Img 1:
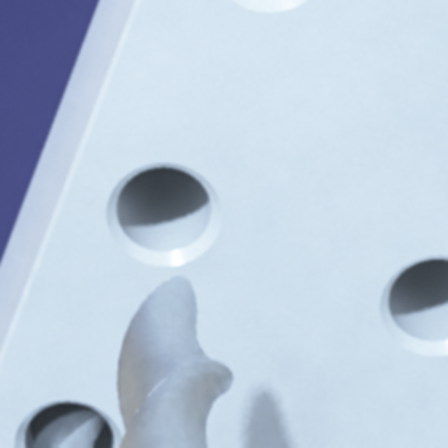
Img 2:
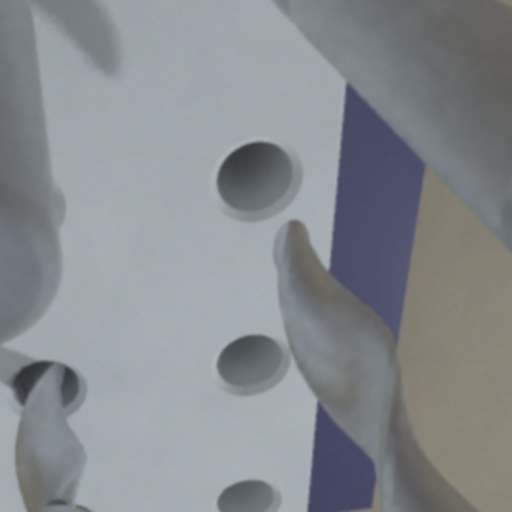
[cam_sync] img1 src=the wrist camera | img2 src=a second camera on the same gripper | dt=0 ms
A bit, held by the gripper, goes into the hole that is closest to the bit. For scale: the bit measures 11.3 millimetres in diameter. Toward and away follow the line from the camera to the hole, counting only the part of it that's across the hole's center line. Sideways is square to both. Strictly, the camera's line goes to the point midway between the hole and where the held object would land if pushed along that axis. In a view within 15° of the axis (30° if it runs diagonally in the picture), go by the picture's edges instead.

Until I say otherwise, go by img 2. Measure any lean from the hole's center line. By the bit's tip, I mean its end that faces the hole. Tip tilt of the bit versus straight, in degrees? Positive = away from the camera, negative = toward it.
-16°
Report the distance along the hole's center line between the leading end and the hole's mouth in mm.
21 mm
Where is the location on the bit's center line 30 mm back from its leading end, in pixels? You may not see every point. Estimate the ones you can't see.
(395, 449)
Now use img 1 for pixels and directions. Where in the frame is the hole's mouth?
(163, 214)
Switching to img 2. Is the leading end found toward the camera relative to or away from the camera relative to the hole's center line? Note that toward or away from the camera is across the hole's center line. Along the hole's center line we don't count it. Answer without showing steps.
toward
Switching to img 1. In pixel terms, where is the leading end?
(172, 326)
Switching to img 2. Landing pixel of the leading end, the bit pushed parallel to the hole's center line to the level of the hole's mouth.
(250, 175)
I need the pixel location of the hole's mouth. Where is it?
(256, 181)
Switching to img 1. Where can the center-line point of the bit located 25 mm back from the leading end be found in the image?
(176, 415)
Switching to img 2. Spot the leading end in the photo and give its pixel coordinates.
(291, 249)
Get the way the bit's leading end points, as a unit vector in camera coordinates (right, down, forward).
[-0.23, -0.74, 0.63]
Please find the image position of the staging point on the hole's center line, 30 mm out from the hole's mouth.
(319, 293)
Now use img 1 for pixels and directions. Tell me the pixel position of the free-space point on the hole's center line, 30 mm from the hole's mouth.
(169, 367)
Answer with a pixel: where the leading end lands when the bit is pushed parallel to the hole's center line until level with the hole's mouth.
(168, 224)
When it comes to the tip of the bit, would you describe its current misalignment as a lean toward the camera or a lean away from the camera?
Away
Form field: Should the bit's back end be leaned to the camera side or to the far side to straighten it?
The back end should be leaned 16° to the far side.
